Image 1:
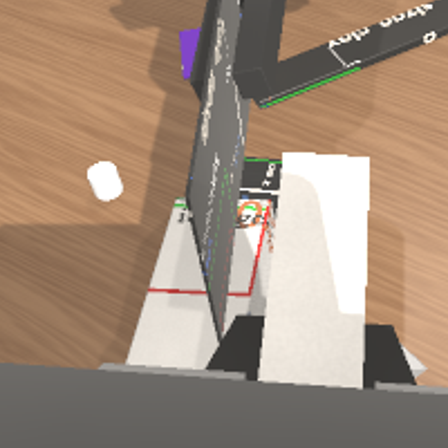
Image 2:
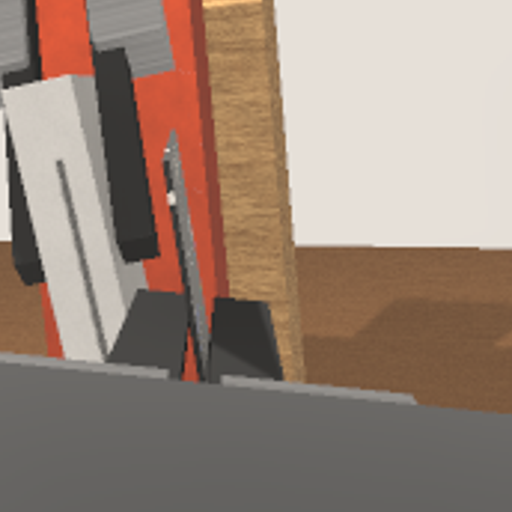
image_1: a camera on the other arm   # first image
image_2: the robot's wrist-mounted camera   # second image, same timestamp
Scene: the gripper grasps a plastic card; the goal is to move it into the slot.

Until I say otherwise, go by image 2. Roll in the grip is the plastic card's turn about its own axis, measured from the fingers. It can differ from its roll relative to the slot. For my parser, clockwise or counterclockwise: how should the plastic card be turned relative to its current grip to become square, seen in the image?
clockwise

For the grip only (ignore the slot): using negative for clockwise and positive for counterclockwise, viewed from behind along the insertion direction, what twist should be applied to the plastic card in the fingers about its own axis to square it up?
-15°

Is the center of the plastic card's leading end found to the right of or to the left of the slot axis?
Right

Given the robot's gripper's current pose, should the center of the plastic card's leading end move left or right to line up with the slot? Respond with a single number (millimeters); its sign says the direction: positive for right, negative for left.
-22.1

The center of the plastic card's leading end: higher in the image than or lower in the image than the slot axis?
Higher

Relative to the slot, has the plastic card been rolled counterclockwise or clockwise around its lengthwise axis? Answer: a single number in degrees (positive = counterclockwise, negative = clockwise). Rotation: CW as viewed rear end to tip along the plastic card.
-3

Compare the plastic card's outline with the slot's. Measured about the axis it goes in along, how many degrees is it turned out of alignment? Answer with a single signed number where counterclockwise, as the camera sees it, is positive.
-3 degrees

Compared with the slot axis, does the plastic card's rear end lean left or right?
Right
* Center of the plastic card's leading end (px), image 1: (205, 280)
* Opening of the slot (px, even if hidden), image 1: (311, 293)
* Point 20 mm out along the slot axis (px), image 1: (317, 221)
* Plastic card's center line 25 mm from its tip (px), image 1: (217, 192)
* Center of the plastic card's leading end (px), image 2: (194, 257)
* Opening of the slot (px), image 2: (89, 287)
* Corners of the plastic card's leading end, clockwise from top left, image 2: (172, 136), (176, 135), (216, 376), (211, 376)
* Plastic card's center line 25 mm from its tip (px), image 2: (195, 280)
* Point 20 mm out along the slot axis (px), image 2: (76, 307)
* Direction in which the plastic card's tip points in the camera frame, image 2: [-0.01, -0.11, 0.99]
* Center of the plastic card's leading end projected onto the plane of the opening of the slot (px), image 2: (194, 257)
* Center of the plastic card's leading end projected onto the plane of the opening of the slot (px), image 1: (205, 282)
